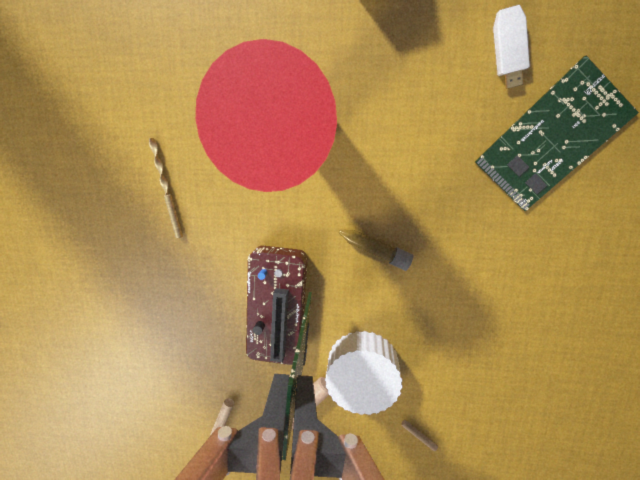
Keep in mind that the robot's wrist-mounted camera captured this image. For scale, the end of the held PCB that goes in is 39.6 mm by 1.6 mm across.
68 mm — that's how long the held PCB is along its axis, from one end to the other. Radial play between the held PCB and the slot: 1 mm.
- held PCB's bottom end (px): [307, 322]
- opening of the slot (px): [277, 329]
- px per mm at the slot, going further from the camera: 1.5
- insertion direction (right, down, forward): [0.11, -0.28, 0.95]
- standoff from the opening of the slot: 5.1 mm
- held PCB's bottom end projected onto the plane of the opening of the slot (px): [308, 317]
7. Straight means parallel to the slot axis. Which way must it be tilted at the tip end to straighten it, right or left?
right
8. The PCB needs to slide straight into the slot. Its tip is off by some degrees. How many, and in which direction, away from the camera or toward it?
4.1 degrees, toward the camera.
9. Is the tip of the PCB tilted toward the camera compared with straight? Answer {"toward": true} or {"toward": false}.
{"toward": true}
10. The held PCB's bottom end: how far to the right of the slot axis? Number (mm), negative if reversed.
14.8
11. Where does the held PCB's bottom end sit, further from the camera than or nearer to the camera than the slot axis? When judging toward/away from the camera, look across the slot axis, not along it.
nearer
